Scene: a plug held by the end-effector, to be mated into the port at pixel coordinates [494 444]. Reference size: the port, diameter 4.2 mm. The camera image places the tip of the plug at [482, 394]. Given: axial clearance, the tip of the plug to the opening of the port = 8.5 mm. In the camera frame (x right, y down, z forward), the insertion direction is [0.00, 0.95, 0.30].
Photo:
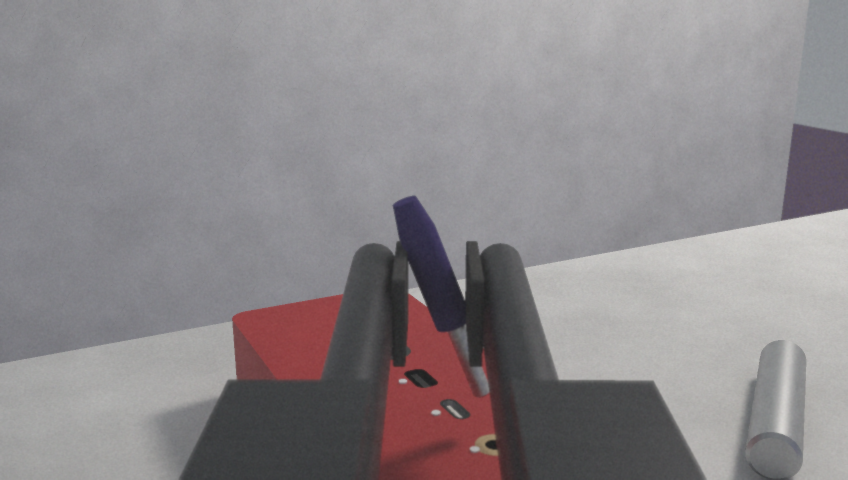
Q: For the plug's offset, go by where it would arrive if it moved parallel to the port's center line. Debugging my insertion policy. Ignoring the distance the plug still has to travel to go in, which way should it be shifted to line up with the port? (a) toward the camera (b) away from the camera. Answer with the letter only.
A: a
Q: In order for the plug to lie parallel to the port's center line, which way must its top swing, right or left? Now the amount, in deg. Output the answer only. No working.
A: 21° right
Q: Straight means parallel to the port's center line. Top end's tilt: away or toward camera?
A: toward
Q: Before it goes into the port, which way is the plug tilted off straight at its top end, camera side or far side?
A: Camera side
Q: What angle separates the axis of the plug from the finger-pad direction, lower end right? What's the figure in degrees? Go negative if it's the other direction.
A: 21
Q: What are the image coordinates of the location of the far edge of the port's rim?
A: [494, 439]
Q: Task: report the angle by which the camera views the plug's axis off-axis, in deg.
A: 63
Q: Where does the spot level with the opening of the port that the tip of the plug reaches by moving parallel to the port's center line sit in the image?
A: [481, 428]
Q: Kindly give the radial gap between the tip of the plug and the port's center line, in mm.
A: 7.1
